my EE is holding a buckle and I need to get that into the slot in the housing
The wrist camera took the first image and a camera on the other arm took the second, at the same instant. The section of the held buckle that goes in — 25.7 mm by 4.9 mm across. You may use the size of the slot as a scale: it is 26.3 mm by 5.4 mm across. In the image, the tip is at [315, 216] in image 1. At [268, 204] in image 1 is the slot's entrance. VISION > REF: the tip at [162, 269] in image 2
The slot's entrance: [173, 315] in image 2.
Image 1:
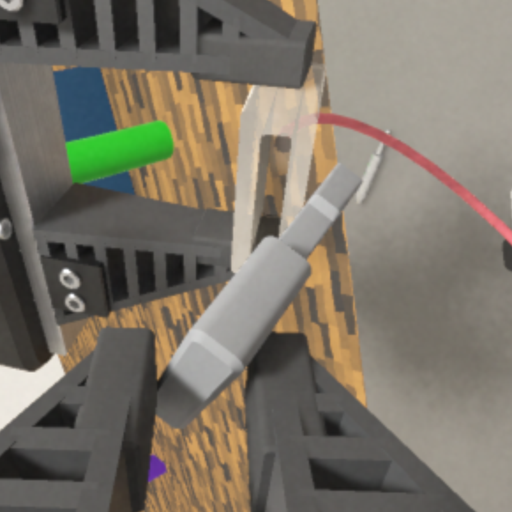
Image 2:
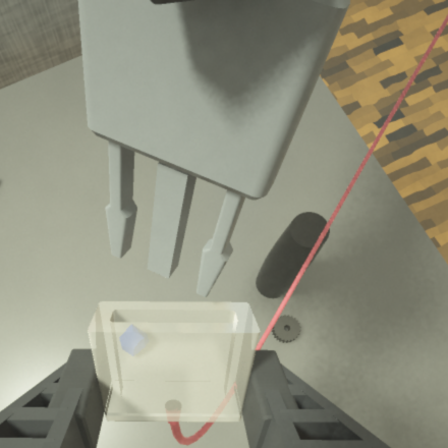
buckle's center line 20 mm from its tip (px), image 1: [259, 290]
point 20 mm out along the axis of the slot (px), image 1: [252, 266]
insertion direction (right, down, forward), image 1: [0.23, -0.71, 0.67]
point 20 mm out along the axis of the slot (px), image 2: [174, 210]
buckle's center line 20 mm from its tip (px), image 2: [177, 173]
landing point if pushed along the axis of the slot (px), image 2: [163, 296]
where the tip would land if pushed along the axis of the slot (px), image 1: [318, 197]

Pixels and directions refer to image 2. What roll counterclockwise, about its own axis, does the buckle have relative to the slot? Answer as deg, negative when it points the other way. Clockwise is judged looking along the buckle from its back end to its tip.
-23.3

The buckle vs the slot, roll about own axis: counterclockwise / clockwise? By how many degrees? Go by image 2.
23.3° clockwise

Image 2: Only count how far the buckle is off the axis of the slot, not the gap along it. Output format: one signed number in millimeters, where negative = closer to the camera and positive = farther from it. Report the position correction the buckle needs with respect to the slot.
-8.9

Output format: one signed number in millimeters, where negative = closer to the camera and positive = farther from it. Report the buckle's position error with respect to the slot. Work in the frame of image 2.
8.9

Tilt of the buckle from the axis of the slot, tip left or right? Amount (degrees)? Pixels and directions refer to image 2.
8.1° left

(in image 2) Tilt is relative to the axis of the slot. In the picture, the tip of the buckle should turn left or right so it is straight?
right

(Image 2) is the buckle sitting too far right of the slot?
no

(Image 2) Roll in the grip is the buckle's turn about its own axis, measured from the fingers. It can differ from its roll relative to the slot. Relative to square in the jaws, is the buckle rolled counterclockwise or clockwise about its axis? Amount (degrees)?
19.0° clockwise

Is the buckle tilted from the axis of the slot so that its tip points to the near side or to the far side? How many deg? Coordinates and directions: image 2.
20.5° to the far side

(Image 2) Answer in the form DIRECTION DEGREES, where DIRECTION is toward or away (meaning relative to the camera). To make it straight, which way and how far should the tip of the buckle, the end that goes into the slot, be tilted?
toward 20.5
